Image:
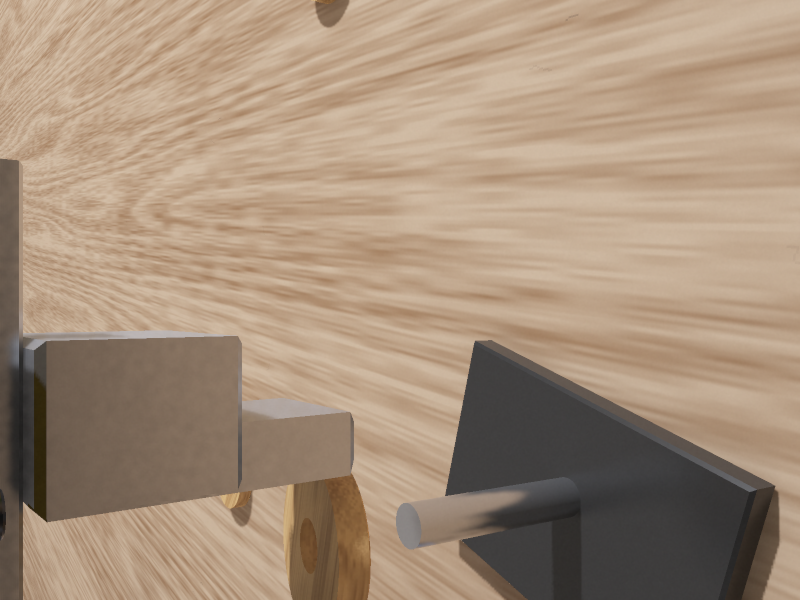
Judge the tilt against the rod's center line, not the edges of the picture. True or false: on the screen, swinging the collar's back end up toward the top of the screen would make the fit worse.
True
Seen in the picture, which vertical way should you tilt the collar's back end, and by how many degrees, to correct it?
Down, 3°
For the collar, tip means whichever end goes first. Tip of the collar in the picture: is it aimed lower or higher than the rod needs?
lower
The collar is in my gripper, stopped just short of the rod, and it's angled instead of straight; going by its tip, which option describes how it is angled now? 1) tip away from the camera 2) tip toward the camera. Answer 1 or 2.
2
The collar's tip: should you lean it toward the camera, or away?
away
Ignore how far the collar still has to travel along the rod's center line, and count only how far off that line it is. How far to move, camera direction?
0.7 mm toward the camera.
